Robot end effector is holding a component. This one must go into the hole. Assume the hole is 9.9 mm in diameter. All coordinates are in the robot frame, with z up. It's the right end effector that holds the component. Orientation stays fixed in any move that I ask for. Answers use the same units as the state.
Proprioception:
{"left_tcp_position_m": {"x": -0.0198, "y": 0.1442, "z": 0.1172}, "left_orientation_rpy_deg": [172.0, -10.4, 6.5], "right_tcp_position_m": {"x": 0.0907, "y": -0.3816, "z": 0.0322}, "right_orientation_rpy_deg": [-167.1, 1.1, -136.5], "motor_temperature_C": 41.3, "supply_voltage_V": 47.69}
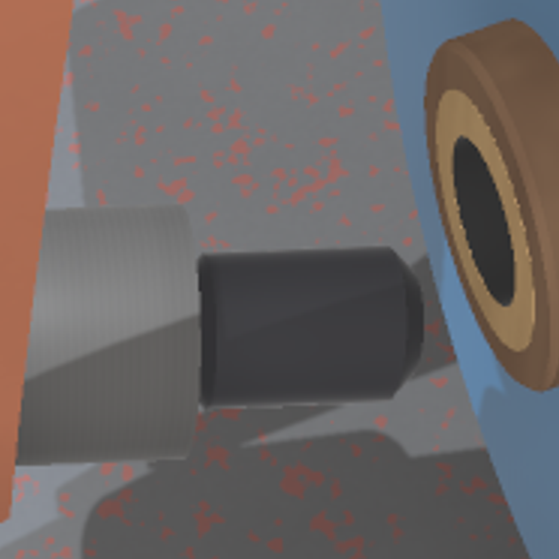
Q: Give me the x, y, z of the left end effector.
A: {"x": -0.0198, "y": 0.1442, "z": 0.1172}
